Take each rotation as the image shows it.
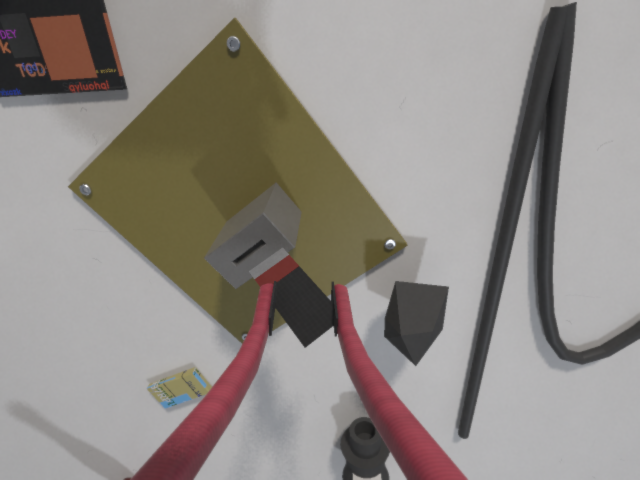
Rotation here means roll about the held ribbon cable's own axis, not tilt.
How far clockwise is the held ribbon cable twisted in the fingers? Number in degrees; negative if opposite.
-22
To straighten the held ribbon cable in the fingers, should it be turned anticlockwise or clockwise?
clockwise
